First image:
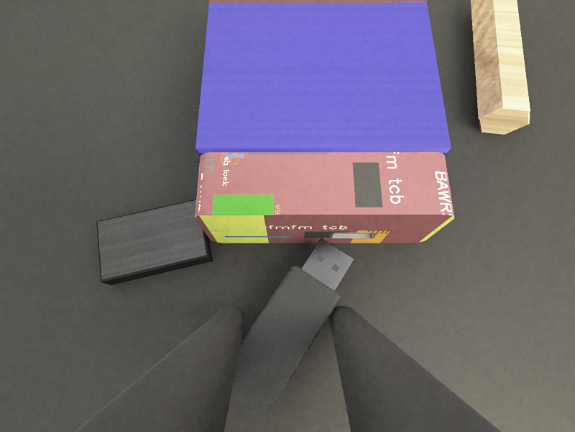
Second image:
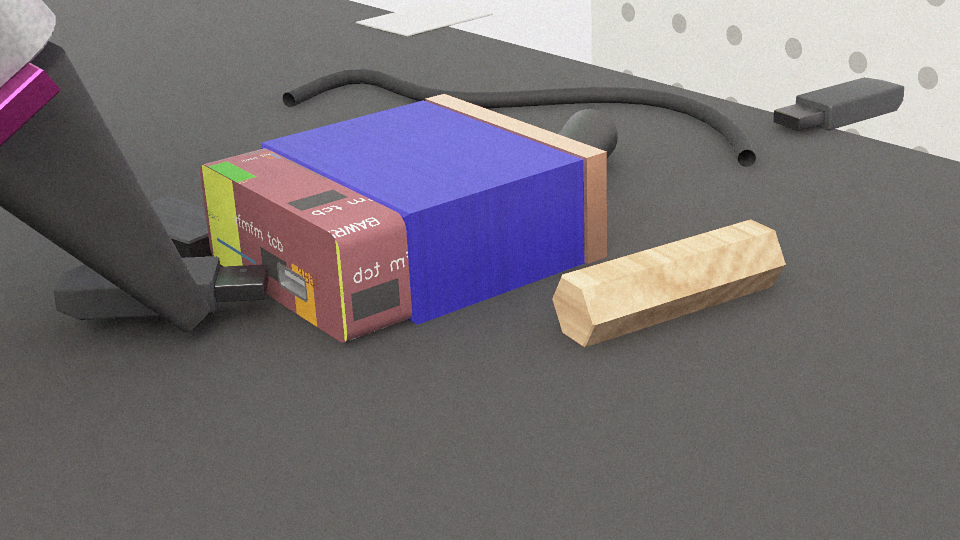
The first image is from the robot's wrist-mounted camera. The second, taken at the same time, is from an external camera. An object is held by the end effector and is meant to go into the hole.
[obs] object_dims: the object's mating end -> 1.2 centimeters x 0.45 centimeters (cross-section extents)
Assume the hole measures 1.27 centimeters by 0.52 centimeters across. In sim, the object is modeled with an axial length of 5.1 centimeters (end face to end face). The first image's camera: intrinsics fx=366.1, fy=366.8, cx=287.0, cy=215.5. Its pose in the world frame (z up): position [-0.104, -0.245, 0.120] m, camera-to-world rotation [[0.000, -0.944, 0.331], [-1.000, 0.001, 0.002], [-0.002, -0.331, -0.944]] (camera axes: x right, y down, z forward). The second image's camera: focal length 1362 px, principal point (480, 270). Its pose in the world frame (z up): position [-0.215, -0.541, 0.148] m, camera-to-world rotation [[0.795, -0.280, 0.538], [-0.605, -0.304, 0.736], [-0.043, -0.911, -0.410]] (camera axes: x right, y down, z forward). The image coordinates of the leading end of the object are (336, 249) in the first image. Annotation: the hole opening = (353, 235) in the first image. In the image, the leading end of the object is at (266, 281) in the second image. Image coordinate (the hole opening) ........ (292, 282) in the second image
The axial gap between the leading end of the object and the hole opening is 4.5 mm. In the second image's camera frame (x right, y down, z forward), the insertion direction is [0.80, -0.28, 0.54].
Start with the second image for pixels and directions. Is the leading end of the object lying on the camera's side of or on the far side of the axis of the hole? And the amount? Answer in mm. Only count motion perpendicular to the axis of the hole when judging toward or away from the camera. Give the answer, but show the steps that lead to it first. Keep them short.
The second image: tip at (266, 281), hole at (292, 282)
The first image: tip at (336, 249), hole at (353, 235)
Let g be the gap along the axis, d the offset away from the second image's camera, and s the offset downward in the second image
s ≈ -2.1 mm
In the second image it looks 6.1 mm out along the axis: 0.91 g + 0.42 d = 6.1
In the first image it looks -5.2 mm across the axis (right is positive): -0.96 d + 0.28 s = -5.2
Solving: g = 4.5 mm, d = 4.8 mm
So: Far side, 4.8 mm
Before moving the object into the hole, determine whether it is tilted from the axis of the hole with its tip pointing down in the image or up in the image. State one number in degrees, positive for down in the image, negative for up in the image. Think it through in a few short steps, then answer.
Tip at (266, 281)
50 mm back along its center line: (62, 291)
If it were straight, that would be at (73, 343)
The difference has a component of 55.5 px up in the image
At about 4.21 px/mm, that's 55.5 / 4.21 = 13.2 mm
Its tail end leans asin(13.2 / 50) = 15° that way, so its tip points down in the image
So: 15
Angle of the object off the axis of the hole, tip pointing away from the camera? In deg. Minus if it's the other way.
-30
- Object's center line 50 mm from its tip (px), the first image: (241, 398)
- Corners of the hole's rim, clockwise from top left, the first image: (333, 233), (375, 233), (371, 238), (331, 238)
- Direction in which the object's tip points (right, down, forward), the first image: [0.56, -0.78, 0.29]
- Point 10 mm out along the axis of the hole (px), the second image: (256, 293)
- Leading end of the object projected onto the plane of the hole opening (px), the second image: (281, 276)
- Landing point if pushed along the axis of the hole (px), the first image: (336, 236)
